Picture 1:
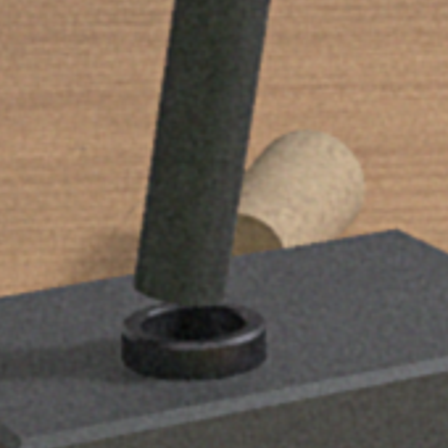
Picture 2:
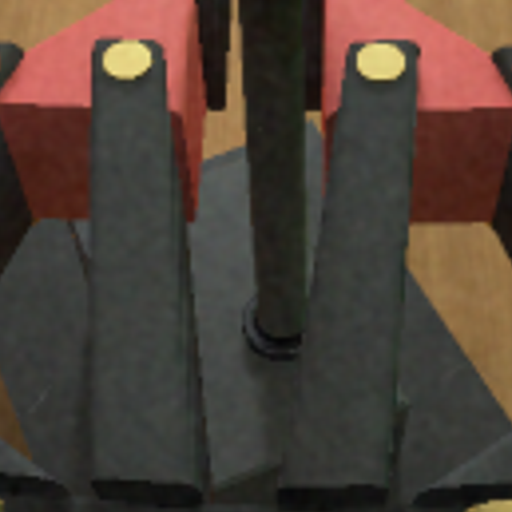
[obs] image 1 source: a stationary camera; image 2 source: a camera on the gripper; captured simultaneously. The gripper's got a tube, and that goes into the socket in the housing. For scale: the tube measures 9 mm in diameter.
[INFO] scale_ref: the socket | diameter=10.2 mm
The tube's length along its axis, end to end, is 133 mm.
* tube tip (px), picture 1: (178, 290)
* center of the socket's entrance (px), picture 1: (193, 321)
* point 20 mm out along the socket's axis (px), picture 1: (187, 119)
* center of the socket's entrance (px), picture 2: (281, 318)
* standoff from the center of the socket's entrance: 3 mm
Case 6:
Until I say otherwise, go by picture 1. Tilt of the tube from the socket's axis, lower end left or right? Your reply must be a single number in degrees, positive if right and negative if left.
-10
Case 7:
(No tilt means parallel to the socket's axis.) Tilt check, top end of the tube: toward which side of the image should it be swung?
Left
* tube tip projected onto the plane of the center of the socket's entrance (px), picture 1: (179, 322)
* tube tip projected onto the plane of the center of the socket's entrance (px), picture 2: (283, 325)
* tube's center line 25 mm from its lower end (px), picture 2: (279, 226)
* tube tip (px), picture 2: (282, 317)
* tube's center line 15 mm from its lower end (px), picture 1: (201, 140)
